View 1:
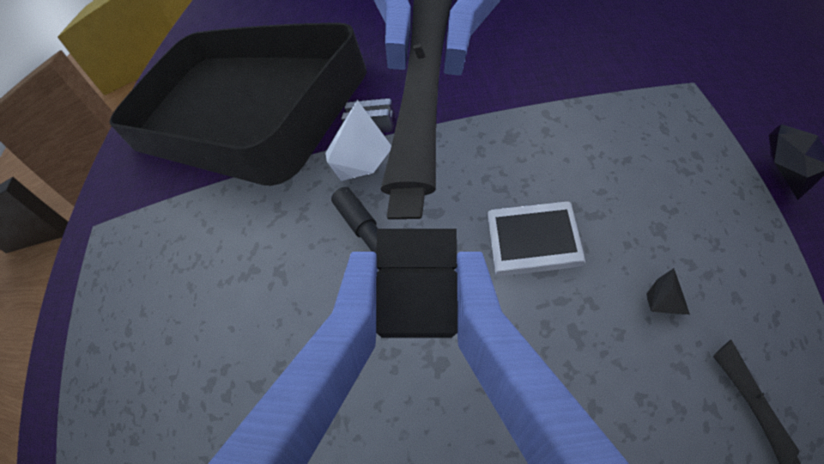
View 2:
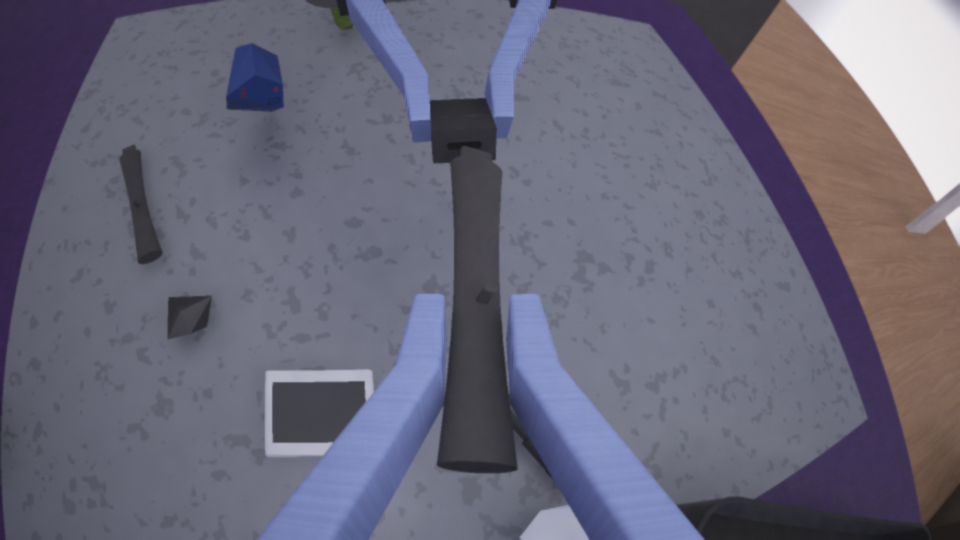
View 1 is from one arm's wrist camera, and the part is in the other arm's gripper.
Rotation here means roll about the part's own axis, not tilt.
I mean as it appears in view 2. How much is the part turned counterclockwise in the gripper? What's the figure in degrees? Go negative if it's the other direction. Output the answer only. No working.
-19.4

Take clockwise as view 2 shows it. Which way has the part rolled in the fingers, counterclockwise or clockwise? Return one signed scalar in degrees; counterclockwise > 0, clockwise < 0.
-19.4
